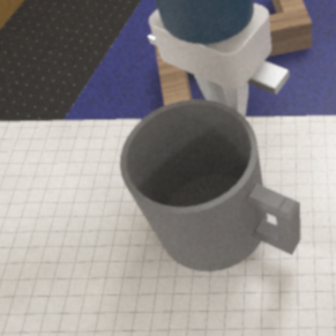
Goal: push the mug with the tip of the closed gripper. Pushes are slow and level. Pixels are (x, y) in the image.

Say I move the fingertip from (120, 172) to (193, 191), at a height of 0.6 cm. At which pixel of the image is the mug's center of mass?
(212, 198)

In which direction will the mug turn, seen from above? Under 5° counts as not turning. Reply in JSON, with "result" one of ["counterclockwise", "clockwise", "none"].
{"result": "clockwise"}
